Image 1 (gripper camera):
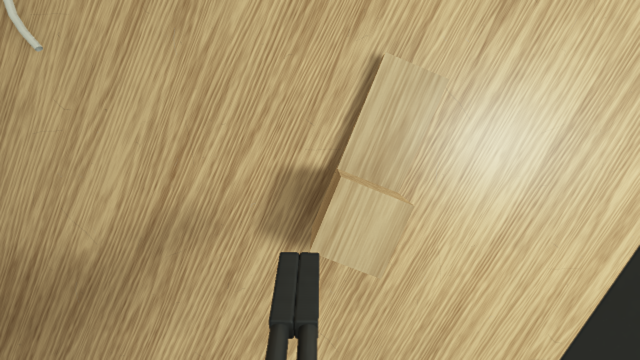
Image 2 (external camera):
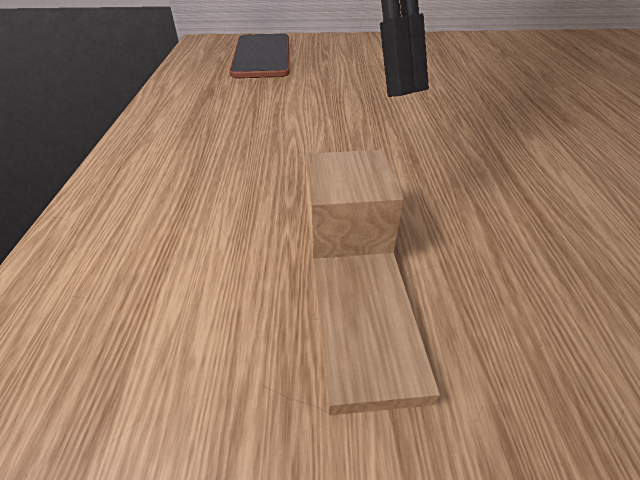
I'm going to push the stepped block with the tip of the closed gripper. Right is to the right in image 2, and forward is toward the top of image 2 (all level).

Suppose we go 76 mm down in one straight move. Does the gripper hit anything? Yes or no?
Yes
